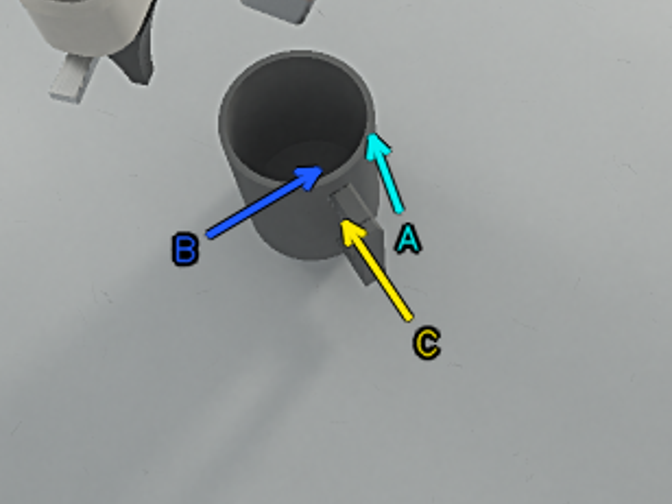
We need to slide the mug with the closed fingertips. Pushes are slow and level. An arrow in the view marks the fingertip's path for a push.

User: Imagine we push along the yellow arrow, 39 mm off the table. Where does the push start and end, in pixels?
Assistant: From (408, 317) to (345, 223)

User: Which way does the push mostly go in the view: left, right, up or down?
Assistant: up

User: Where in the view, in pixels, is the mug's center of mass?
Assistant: (313, 175)

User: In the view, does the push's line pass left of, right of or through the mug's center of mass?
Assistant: Through it

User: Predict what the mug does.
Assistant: It slides along with almost no turn.
